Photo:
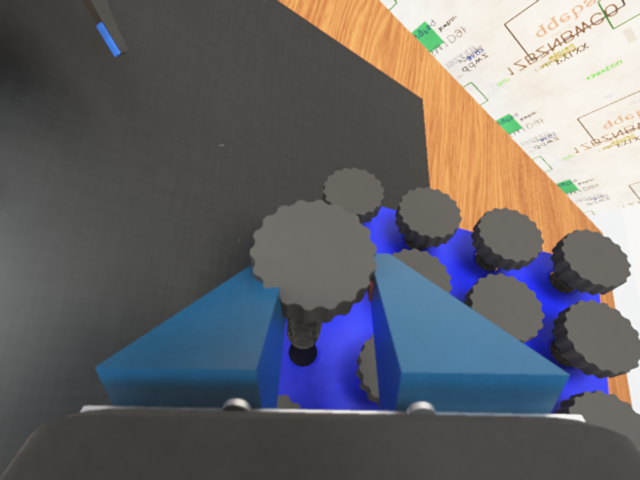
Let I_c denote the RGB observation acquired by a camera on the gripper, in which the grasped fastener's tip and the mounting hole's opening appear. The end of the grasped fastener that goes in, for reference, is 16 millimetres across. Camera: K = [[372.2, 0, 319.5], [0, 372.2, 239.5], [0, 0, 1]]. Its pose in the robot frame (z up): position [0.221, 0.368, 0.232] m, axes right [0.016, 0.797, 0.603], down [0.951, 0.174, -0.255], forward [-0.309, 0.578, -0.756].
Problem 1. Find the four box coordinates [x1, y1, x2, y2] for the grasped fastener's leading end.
[288, 318, 318, 348]
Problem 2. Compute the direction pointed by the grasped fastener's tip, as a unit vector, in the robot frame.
[0.24, 0.52, -0.82]
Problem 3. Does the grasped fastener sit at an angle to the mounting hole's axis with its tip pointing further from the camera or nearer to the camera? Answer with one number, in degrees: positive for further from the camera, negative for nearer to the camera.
0
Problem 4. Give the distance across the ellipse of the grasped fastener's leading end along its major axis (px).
30 px
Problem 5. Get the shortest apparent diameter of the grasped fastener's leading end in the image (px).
29 px
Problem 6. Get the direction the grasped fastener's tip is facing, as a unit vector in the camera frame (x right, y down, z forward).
[-0.08, 0.52, 0.85]
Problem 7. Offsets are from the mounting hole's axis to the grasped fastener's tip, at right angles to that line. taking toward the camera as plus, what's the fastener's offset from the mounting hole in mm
+0.9 mm
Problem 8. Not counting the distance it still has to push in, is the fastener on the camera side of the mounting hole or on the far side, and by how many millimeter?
On the camera side, 0.9 mm.
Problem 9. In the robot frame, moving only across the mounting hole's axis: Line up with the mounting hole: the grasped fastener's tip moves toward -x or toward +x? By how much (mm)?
-x, 0.8 mm
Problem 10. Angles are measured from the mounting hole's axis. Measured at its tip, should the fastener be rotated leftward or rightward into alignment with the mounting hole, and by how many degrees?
Rightward, 2°
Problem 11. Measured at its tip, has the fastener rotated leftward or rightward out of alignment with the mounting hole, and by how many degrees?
Leftward, 2°
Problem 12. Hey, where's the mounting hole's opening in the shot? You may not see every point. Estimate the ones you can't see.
(303, 351)
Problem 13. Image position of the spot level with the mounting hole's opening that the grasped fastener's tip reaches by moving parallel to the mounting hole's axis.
(302, 353)
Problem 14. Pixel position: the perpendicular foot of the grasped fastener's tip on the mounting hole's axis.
(303, 331)
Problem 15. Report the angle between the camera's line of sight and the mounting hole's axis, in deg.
15°
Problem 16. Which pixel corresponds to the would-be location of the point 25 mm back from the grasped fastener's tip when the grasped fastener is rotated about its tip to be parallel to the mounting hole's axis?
(303, 314)
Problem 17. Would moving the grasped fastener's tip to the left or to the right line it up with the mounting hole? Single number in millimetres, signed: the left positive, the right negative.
0.0
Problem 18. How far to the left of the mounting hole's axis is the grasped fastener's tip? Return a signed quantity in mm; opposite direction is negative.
0.0
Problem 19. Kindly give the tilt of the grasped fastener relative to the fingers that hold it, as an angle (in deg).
63°
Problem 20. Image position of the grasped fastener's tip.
(303, 333)
